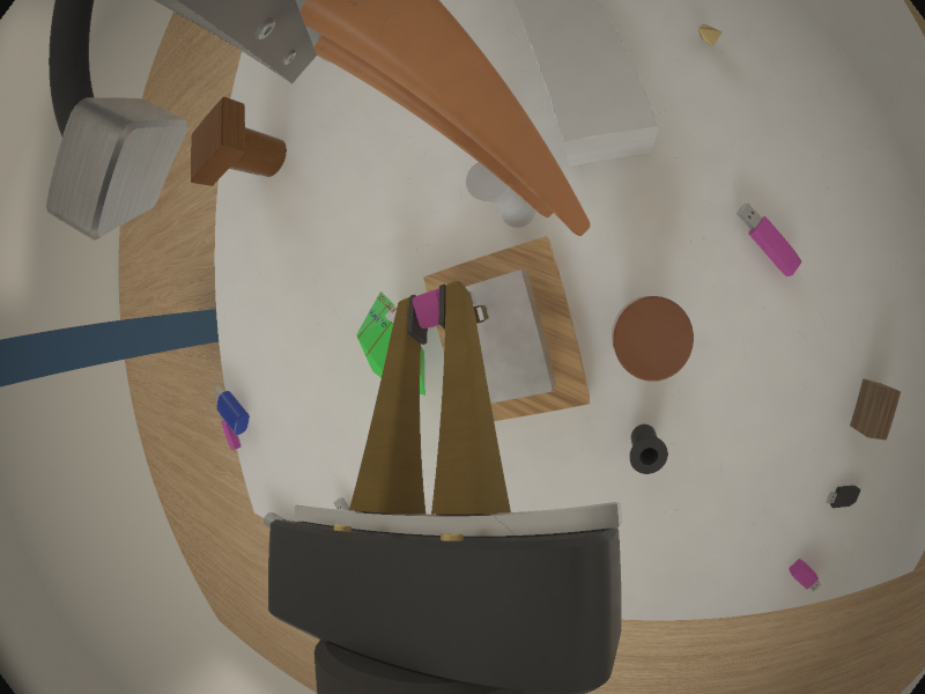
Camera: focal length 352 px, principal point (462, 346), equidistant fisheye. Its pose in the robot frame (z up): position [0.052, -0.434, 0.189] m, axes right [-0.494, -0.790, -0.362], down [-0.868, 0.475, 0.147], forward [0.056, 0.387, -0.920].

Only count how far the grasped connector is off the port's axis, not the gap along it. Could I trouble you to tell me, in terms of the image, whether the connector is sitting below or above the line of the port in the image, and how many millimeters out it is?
Above, 7.3 mm
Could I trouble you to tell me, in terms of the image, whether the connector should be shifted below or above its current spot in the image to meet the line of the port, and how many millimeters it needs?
Below, 7.3 mm
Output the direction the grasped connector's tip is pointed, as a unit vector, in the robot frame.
[0.07, 0.01, -1.00]
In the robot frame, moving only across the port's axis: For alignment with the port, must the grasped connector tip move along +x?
No
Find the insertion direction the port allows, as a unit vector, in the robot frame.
[0.00, 0.00, -1.00]
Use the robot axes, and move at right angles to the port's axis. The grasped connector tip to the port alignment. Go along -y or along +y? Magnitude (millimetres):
+y, 1.6 mm
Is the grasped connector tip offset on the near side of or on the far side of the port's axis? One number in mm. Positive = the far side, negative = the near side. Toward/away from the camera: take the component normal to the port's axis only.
1.6
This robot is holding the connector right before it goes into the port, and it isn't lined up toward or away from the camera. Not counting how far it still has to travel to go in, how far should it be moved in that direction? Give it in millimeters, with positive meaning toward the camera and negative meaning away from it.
+1.6 mm
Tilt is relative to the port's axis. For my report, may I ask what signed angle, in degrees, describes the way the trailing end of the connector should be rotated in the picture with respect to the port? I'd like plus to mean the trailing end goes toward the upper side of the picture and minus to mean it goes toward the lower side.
+4°
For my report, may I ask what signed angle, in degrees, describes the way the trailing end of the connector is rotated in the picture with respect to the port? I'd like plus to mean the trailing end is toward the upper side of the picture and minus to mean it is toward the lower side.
-4°
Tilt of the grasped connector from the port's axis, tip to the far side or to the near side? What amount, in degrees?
Far side, 2°
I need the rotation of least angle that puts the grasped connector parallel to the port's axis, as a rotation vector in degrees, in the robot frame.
[0, 4, 0]
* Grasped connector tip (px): (467, 299)
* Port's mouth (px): (479, 313)
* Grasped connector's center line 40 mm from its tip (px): (432, 308)
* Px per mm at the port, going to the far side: 2.0
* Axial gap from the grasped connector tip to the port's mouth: 10.2 mm
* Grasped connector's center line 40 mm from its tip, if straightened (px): (428, 302)
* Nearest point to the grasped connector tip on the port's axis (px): (472, 315)
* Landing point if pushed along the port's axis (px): (474, 299)
